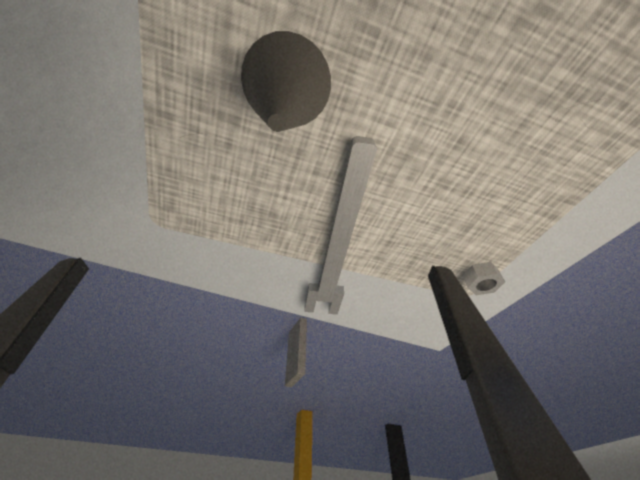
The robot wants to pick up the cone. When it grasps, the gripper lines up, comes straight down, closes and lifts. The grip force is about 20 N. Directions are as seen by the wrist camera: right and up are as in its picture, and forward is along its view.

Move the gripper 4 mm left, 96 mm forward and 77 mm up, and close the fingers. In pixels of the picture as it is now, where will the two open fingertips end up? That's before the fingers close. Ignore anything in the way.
(199, 124) and (368, 129)

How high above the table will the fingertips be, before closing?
34 mm

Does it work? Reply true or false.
false

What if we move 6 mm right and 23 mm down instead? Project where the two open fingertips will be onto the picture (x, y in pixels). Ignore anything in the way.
(105, 339) and (449, 345)

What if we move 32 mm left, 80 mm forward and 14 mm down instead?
(136, 278) and (321, 281)

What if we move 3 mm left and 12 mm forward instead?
(103, 261) and (408, 268)

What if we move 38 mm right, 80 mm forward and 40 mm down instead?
(263, 324) and (446, 327)

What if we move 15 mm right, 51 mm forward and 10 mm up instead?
(203, 233) and (423, 238)

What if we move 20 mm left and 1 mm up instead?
(17, 259) and (362, 267)

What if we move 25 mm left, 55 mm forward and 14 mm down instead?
(120, 283) and (336, 288)
